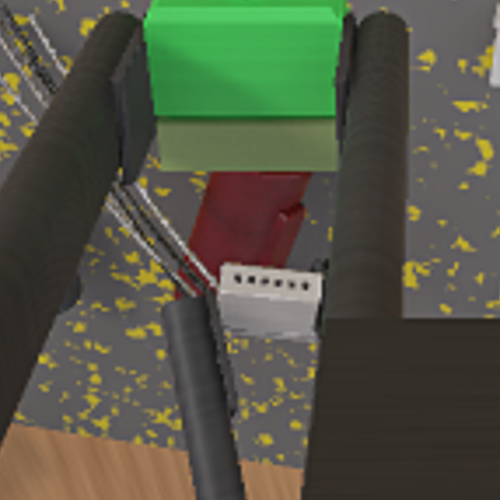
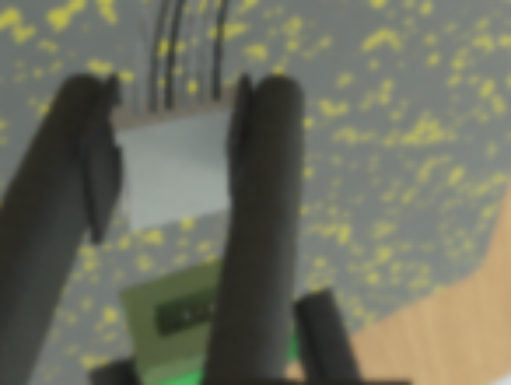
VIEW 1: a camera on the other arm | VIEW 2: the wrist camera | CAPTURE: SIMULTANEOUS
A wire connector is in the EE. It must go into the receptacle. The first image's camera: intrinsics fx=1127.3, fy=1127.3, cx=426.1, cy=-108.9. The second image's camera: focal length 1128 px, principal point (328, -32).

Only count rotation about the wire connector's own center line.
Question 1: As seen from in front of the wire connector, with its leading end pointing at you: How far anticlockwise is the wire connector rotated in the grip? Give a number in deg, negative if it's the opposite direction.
-21.5
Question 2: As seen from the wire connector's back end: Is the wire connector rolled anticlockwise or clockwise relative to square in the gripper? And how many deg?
anticlockwise, 21.5°
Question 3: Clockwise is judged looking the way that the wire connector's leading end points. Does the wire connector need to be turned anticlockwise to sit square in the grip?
no
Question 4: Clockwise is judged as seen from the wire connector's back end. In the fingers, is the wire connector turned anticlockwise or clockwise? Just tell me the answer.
anticlockwise
